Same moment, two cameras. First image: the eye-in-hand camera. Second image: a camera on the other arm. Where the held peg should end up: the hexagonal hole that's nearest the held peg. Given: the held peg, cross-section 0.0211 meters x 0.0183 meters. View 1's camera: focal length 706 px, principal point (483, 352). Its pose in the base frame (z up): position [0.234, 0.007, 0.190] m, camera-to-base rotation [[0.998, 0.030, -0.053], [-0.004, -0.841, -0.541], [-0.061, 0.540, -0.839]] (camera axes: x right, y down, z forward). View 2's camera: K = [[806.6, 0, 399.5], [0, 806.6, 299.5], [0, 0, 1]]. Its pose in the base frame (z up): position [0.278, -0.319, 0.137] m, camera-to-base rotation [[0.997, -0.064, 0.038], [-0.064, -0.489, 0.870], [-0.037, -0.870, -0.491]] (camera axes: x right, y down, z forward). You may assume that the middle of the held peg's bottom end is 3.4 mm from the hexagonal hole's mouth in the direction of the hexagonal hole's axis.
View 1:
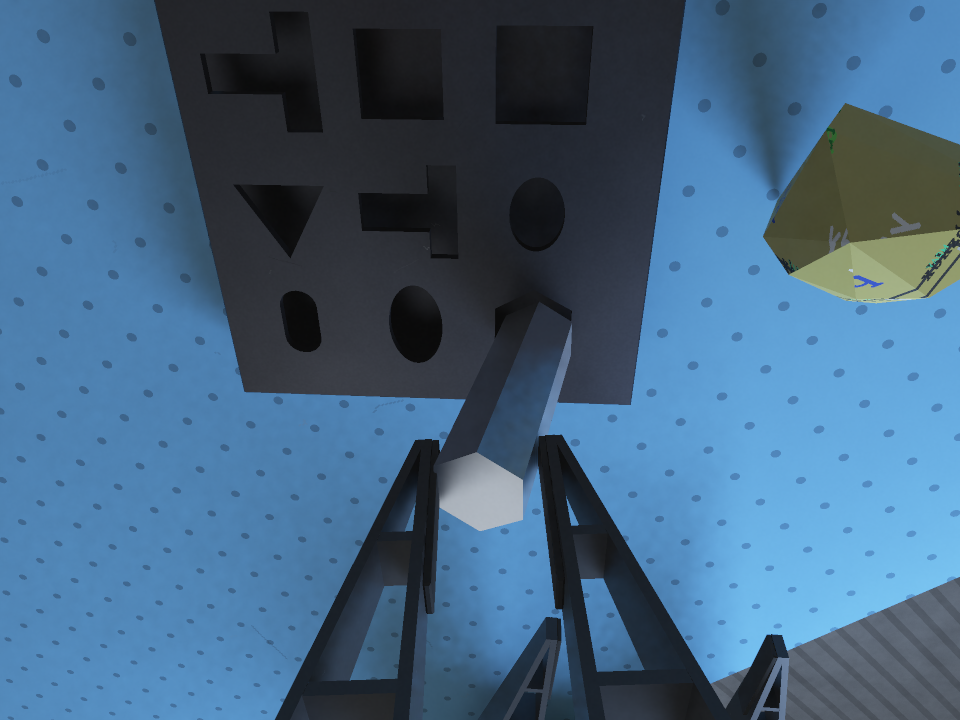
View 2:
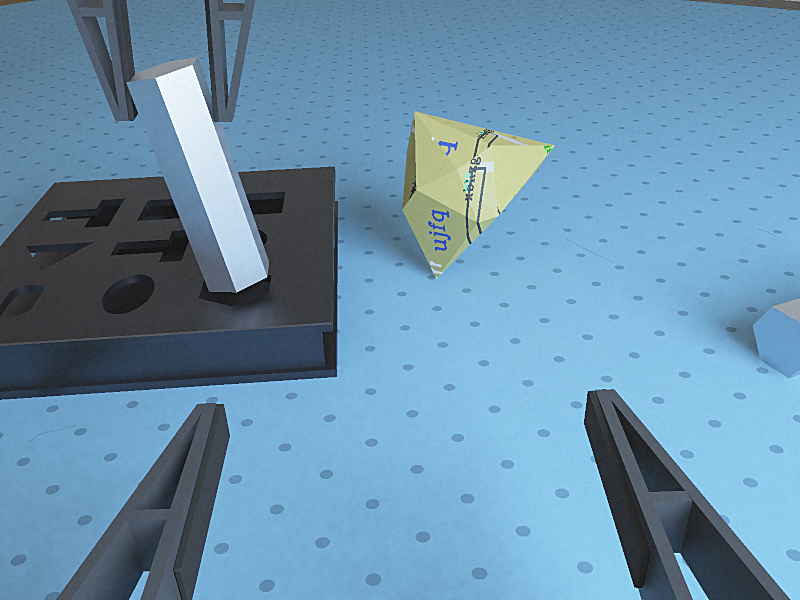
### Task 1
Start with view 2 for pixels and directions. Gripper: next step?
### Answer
Swing the held peg's back end 11° right and 3° towards the camera, pivoting on its leading end. Move the held peg 2 mm left. Then slide it straight in.
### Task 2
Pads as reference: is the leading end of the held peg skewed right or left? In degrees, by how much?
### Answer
right, 15°
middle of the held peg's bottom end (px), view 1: (538, 335)
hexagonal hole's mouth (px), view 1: (532, 328)
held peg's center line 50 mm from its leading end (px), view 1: (495, 447)
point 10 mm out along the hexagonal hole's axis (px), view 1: (532, 347)
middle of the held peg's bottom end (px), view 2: (239, 276)
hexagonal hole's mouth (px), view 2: (235, 286)
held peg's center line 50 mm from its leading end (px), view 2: (182, 122)
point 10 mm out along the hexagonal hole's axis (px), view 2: (231, 257)
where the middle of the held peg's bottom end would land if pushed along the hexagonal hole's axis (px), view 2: (241, 286)
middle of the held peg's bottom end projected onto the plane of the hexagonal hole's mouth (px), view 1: (538, 329)
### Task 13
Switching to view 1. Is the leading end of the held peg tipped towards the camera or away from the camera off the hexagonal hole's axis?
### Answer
away
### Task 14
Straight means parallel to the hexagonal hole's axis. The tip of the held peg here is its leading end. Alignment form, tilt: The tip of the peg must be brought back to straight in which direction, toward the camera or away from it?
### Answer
The tip must be brought back 2° toward the camera.
